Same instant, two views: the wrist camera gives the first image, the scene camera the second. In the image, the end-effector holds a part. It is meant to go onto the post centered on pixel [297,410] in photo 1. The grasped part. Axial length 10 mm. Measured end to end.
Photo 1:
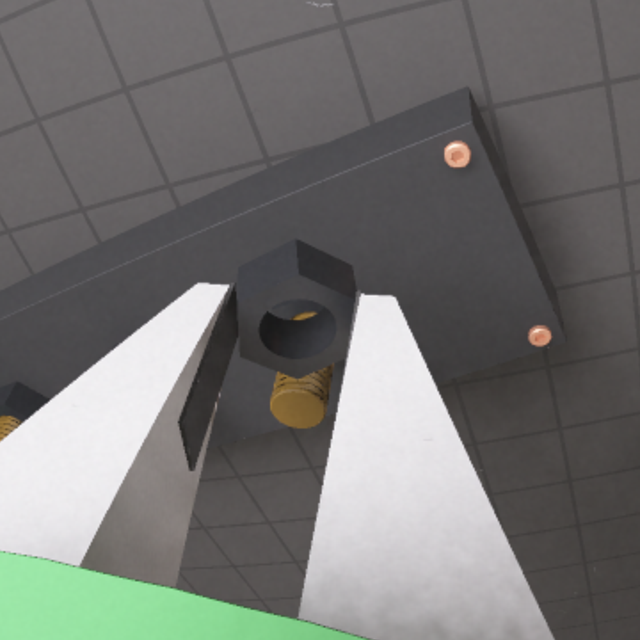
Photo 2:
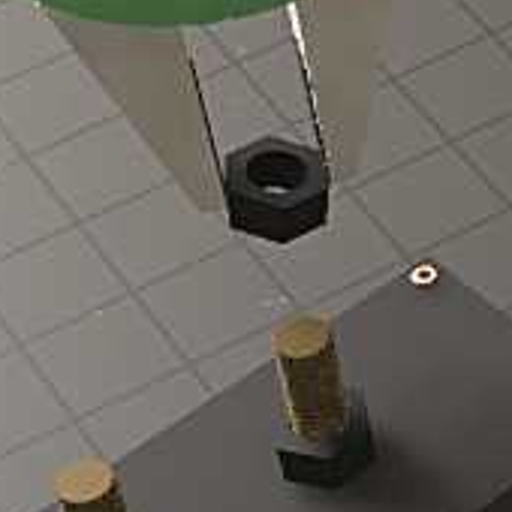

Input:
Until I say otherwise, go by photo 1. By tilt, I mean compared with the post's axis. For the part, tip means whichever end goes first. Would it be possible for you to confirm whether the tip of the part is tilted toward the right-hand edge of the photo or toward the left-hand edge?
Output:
It is tilted toward the left-hand edge.

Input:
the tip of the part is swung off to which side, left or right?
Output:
left

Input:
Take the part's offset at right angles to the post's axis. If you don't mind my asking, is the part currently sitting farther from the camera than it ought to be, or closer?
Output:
closer

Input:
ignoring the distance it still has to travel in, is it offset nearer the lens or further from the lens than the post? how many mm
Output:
nearer the lens, 33.0 mm

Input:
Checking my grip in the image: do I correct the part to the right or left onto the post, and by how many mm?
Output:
Right, 5.2 mm
